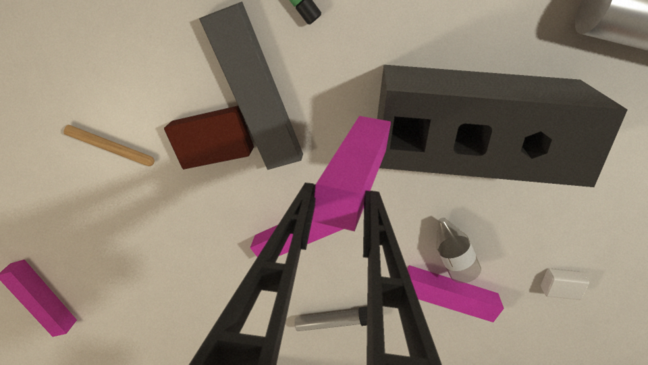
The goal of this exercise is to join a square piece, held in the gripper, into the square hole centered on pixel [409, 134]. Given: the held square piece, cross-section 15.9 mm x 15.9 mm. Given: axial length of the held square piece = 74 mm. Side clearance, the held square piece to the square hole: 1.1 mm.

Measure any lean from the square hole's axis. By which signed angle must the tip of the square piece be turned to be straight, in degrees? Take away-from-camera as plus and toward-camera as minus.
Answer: -3°
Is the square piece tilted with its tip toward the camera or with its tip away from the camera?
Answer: It's tilted 3° with its tip away from the camera.
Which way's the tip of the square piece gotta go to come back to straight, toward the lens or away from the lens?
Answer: Toward
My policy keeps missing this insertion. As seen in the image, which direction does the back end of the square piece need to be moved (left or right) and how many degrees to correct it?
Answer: Right, 10 degrees
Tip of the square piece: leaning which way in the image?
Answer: Right
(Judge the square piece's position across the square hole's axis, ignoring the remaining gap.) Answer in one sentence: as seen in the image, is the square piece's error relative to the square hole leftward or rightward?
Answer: Its error is leftward.
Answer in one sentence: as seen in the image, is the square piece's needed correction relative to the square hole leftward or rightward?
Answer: Its needed correction is rightward.
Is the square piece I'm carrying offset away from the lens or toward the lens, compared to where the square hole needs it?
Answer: It's offset toward the lens.
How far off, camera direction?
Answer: 5.3 mm too close to the camera.
